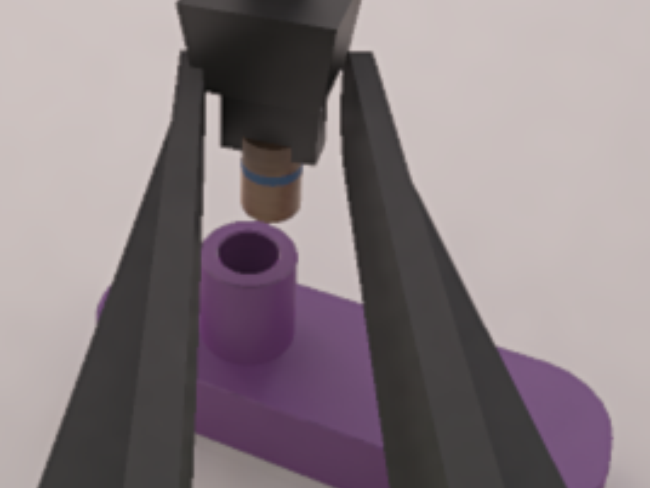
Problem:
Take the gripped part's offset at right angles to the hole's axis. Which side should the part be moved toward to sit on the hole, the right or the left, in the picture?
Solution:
left
